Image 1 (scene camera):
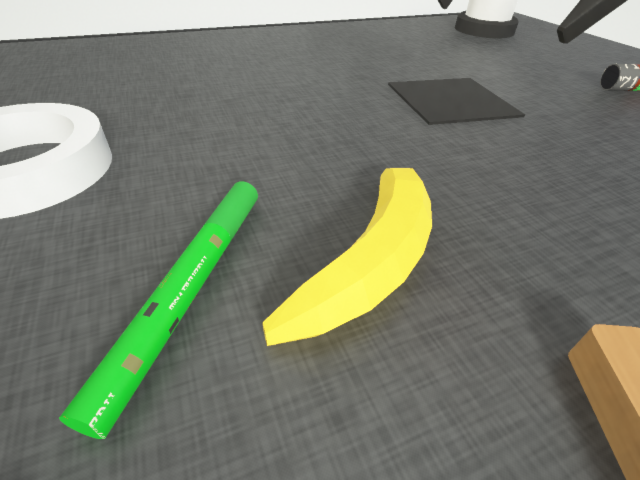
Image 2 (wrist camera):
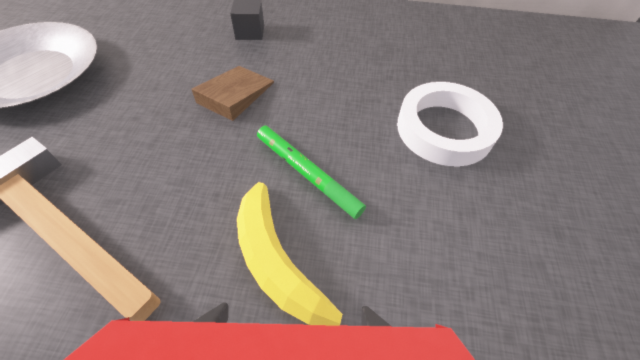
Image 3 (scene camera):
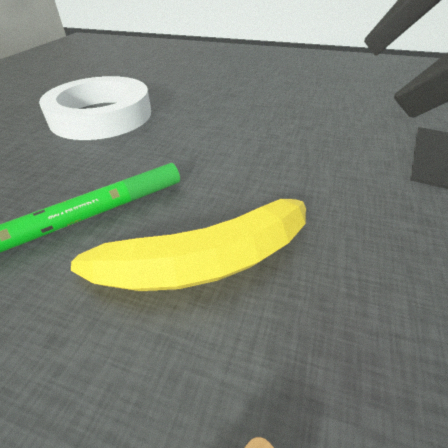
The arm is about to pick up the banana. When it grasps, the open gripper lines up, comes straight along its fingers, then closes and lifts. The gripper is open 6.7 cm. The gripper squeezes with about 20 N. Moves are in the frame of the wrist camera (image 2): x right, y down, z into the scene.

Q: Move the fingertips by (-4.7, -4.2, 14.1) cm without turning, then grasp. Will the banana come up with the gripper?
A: Yes

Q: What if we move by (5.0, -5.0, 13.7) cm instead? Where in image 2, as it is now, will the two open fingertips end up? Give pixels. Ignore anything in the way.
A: (324, 197) and (398, 199)

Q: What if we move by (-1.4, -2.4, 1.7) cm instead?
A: (211, 257) and (333, 260)

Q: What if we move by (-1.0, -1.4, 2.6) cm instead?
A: (222, 270) and (338, 273)

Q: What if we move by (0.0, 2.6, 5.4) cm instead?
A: (250, 320) and (351, 322)

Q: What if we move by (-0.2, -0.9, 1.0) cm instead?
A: (229, 287) and (354, 290)

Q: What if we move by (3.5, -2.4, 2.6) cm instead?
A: (301, 252) and (416, 254)

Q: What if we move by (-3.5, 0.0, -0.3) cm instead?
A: (155, 313) and (290, 317)
